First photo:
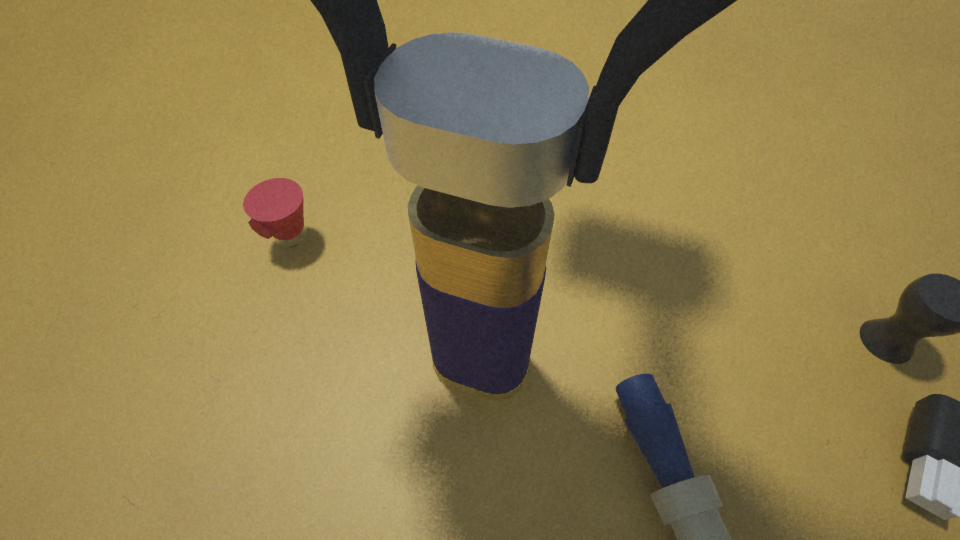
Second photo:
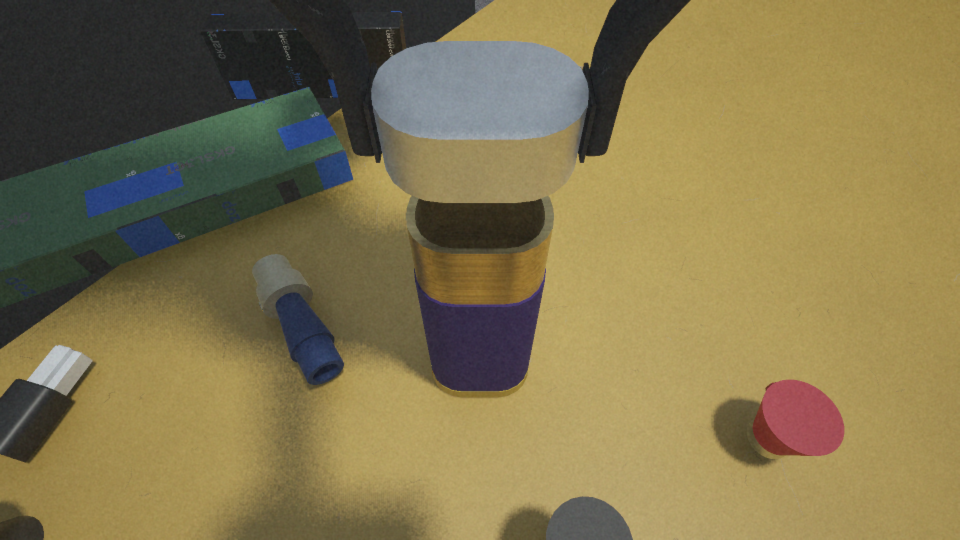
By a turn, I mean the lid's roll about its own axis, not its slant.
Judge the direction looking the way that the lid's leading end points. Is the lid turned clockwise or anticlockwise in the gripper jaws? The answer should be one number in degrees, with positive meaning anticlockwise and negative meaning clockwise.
0

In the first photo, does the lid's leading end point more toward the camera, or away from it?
Away
